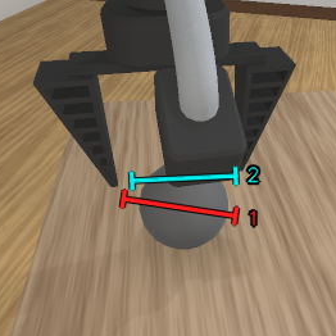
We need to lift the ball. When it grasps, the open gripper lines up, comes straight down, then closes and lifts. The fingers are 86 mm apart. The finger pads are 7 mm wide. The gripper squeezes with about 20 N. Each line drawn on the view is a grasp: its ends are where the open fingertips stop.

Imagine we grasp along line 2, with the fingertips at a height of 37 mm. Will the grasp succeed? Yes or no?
No
